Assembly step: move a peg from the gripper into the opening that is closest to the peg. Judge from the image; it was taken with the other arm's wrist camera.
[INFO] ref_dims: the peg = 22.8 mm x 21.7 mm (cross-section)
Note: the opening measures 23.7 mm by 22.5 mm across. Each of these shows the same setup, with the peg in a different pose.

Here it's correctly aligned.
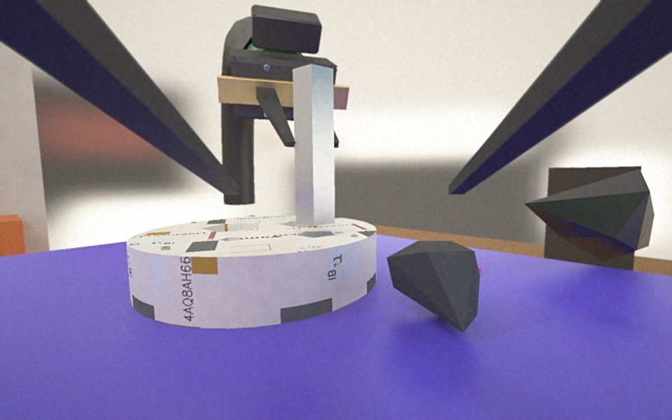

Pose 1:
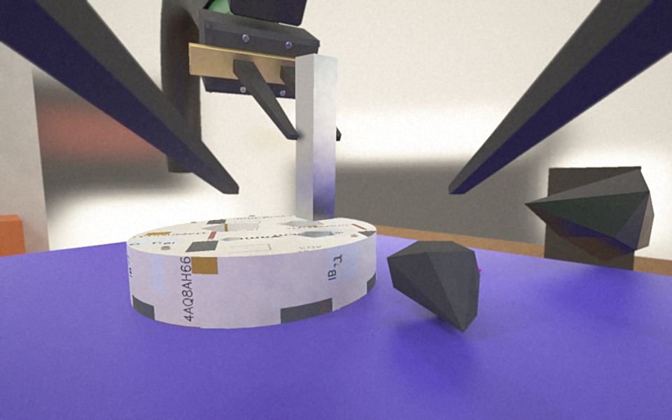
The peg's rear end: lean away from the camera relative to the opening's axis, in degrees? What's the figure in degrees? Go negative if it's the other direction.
-7

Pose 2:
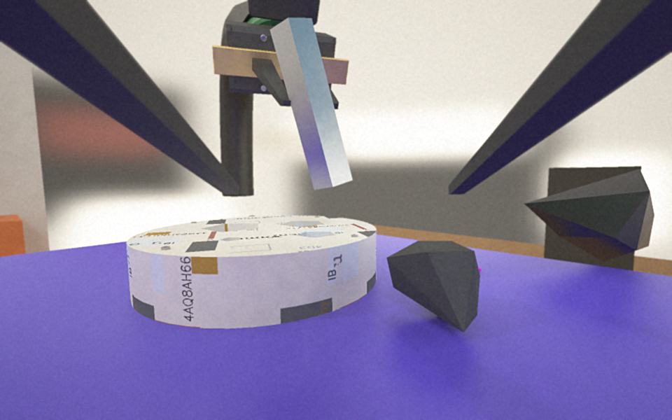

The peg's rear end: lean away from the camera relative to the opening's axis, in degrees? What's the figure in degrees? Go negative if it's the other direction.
-4

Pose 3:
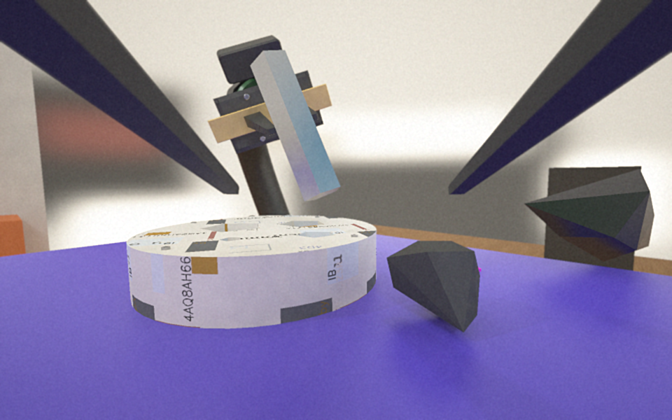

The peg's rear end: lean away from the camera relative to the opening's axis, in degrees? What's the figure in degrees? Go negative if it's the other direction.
10

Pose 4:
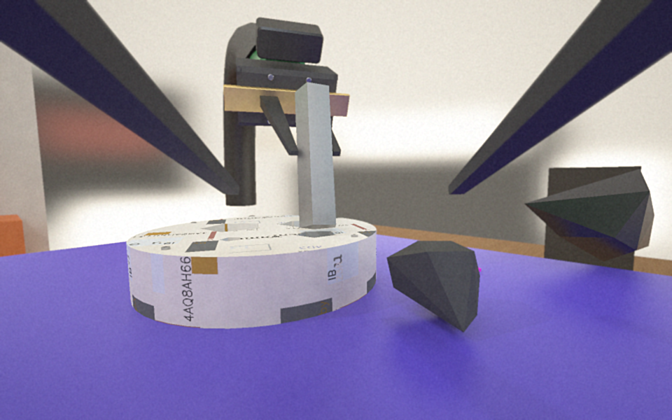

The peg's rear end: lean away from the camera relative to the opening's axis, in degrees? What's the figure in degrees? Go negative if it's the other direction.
16

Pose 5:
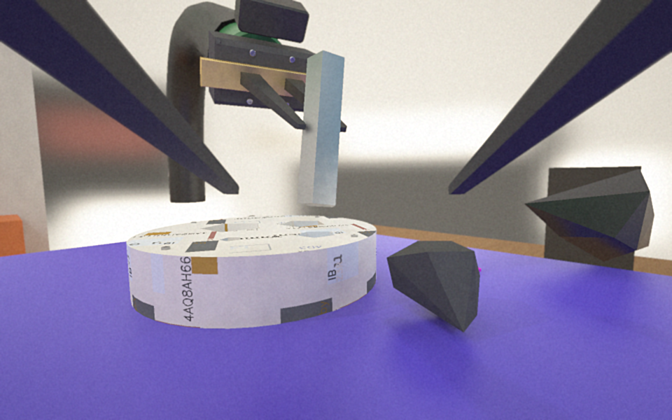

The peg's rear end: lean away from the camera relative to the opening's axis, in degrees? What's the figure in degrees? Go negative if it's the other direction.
10

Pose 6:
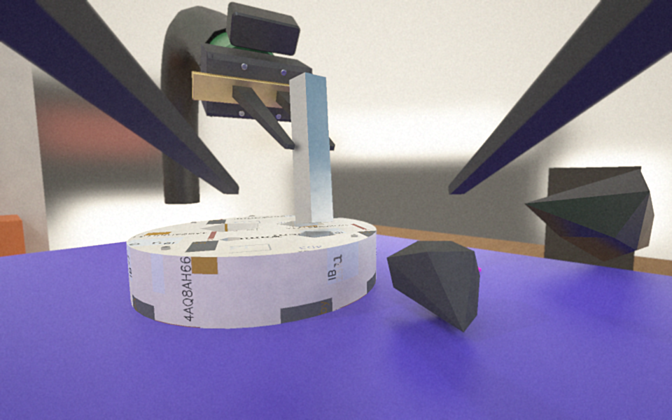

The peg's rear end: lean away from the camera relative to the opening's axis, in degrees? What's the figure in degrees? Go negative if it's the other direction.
9

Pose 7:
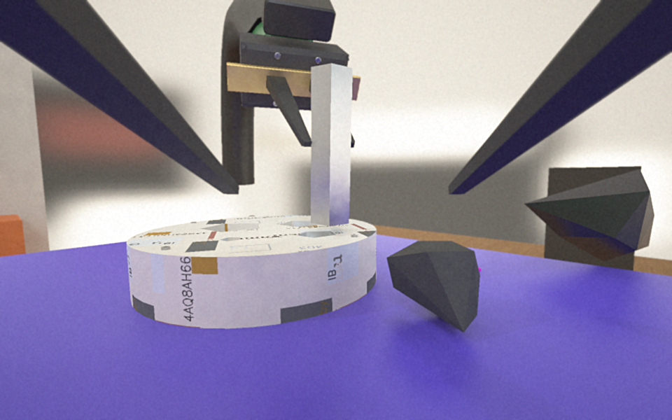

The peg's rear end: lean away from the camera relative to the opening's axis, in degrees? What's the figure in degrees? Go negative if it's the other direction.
-4
